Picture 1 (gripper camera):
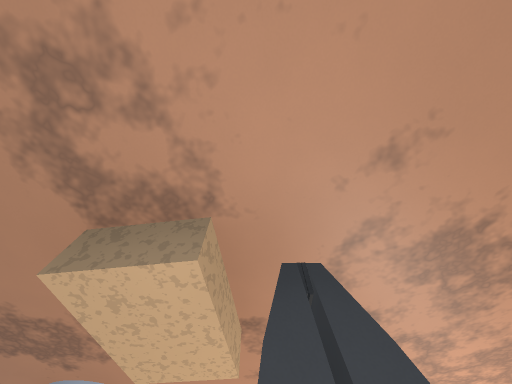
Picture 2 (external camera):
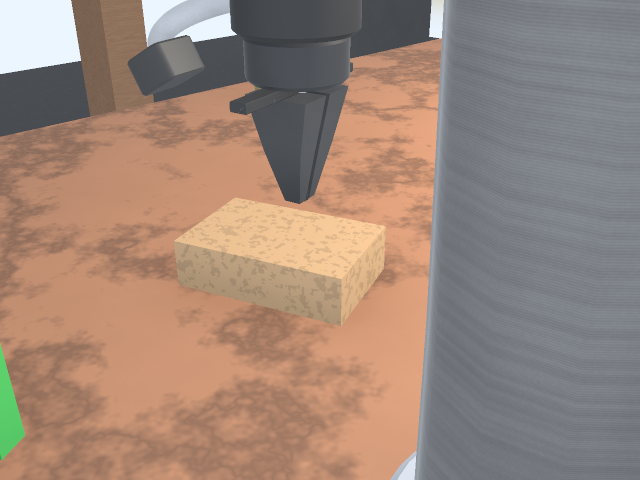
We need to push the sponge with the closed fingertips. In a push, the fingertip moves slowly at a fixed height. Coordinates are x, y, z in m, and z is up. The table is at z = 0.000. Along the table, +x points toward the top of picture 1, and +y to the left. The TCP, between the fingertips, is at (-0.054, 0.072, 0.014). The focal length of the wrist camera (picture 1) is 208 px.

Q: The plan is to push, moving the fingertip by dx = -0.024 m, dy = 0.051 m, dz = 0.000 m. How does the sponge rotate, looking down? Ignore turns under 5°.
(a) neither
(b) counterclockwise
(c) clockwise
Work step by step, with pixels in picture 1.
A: The push goes from (299, 270) to (195, 303).
In picture 1, it goes mostly left.
The center of mass is at (169, 310).
The push's line passes through the center of mass.
Pushing left, through the center of mass, slides it with almost no turn.
Answer: a
